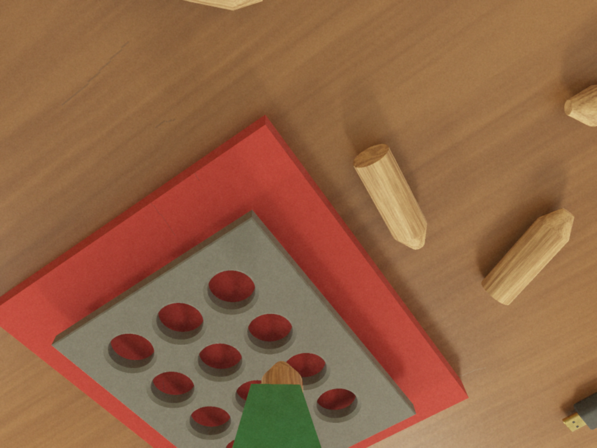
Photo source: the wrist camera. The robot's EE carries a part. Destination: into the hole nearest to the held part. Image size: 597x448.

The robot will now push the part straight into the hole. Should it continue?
Not yet. Tilt the part's rear end 5 degrees further from the camera, pivoting on its tip. Shift the part 3 mm to the left. Then slide it straight in.
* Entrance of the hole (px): (270, 334)
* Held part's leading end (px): (281, 367)
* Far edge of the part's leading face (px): (281, 373)
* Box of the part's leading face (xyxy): [274, 361, 288, 373]
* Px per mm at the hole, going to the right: 3.1
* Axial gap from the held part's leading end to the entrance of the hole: 16 mm
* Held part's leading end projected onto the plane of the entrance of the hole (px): (280, 331)
